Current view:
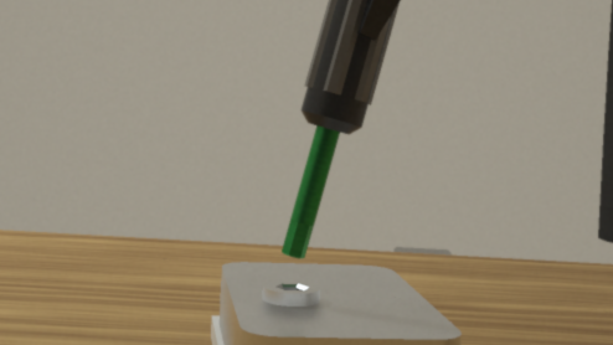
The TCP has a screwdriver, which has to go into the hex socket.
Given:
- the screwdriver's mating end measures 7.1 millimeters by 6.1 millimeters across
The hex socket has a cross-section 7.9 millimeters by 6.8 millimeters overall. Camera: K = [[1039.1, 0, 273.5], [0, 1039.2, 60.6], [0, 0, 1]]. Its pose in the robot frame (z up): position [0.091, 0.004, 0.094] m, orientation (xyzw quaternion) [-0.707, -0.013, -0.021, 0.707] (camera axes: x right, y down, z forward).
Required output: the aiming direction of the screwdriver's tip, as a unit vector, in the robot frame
[-0.23, -0.06, -0.97]

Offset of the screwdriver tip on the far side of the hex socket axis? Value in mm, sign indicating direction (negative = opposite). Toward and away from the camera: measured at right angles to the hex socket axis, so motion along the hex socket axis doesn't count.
-1.1

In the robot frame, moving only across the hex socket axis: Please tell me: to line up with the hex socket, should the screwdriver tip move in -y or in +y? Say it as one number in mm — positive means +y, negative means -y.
1.1

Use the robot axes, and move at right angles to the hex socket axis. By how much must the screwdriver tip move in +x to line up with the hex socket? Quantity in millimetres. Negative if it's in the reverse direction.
0.2

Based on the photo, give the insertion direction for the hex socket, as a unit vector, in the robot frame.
[0.00, 0.00, -1.00]

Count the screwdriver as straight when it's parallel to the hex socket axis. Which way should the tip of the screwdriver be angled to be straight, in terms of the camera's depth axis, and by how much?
Away from the camera, 3.8°

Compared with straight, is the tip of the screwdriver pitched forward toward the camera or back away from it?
The tip is pitched forward toward the camera.

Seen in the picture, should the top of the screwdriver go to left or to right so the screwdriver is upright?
left

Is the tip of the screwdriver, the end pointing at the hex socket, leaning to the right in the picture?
No

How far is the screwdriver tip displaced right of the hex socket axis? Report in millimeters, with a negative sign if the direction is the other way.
-0.1

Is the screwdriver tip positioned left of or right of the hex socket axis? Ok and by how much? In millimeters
left, 0.1 mm

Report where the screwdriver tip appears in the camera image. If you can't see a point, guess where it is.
(292, 256)

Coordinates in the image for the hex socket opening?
(291, 287)

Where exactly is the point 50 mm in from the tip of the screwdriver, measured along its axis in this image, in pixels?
(339, 88)

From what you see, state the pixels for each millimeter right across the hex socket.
3.5

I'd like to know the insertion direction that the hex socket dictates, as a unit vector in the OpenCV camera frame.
[-0.05, 1.00, 0.00]

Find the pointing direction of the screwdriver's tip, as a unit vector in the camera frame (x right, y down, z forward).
[-0.27, 0.96, -0.06]

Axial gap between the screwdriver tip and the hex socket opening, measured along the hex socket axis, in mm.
9.2 mm

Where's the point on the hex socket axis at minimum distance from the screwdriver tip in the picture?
(293, 255)

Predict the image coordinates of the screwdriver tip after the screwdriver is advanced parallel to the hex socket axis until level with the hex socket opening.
(291, 288)
